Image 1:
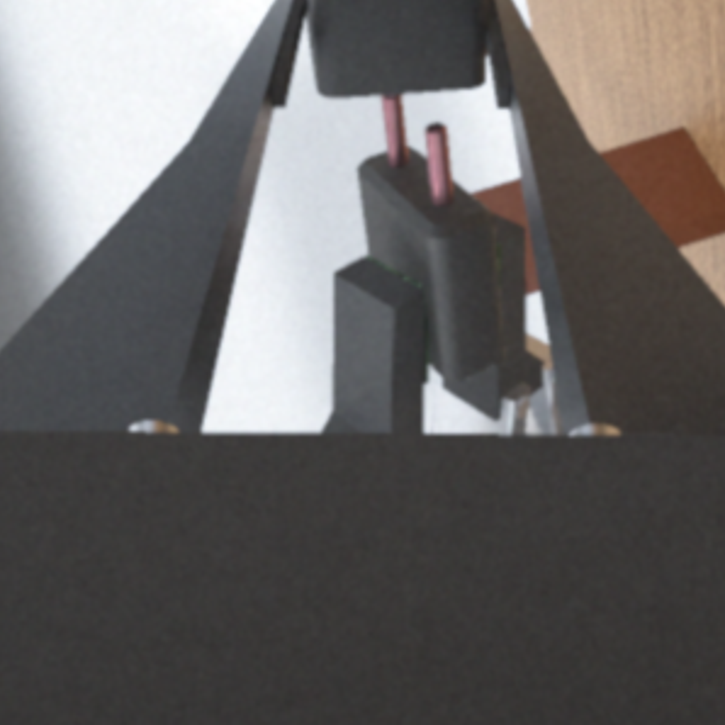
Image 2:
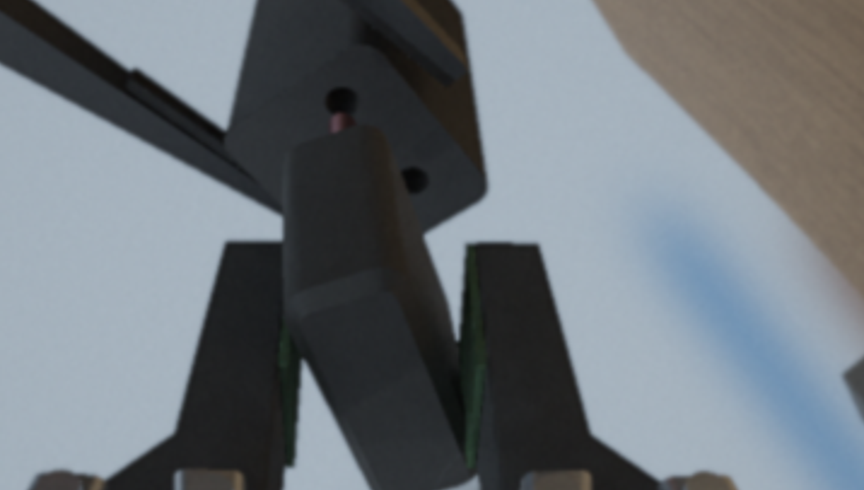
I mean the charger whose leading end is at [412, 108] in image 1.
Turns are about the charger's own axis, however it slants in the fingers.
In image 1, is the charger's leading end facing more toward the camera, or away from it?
toward
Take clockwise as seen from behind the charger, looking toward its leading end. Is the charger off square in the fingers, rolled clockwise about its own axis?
no
